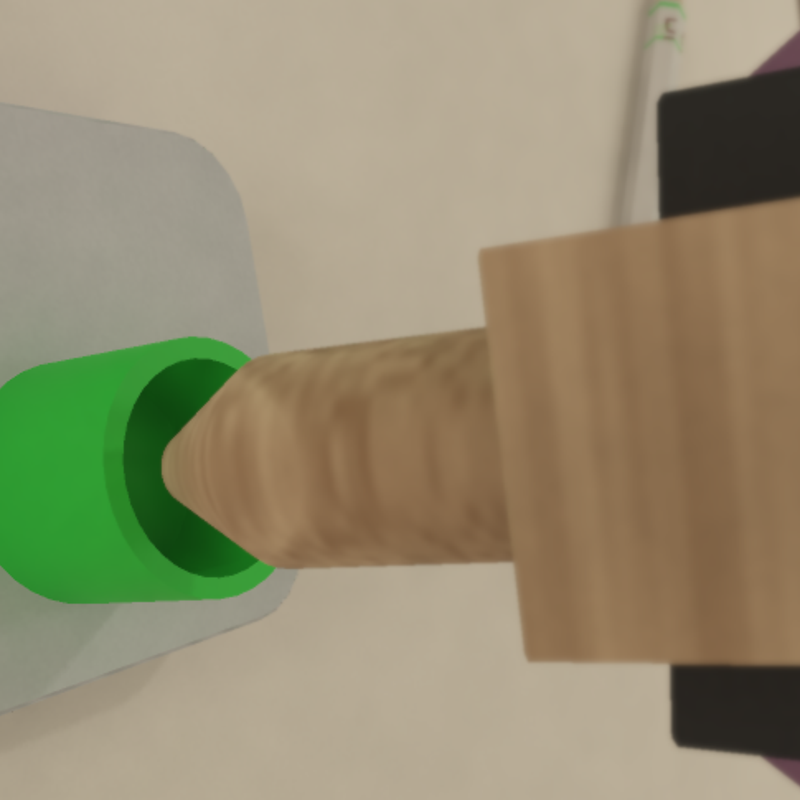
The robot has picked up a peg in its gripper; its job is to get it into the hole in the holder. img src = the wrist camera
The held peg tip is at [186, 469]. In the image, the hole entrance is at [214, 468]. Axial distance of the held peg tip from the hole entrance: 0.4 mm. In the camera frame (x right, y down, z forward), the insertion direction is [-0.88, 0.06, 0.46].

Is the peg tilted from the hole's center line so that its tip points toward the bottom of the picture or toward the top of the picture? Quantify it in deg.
1.6° up
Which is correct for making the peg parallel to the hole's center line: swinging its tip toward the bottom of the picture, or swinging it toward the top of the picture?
down
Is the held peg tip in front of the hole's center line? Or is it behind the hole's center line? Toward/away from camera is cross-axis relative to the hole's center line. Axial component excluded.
in front
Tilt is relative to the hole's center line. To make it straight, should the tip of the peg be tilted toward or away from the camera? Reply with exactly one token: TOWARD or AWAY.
AWAY
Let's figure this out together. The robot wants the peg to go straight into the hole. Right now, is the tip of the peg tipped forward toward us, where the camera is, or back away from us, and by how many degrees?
Forward toward us, 4.4 degrees.
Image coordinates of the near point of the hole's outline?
[124, 478]
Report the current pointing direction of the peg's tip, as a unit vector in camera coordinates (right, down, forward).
[-0.92, 0.04, 0.39]
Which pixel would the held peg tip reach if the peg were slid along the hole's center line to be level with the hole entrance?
[183, 469]
